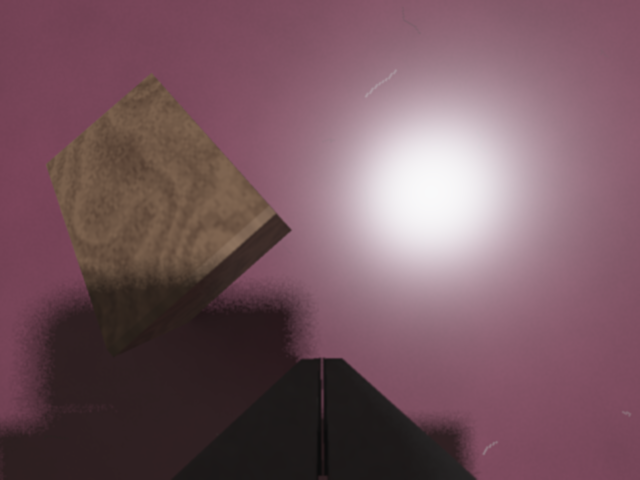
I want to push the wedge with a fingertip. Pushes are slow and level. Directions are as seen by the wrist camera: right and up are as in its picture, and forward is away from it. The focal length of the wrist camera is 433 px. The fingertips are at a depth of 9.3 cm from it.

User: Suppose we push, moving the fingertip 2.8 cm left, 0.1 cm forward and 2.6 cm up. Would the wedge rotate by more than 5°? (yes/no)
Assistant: no

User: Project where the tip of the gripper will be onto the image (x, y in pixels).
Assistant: [192, 254]

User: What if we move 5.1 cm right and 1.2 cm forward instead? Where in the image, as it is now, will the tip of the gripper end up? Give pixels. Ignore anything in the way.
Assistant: [532, 360]
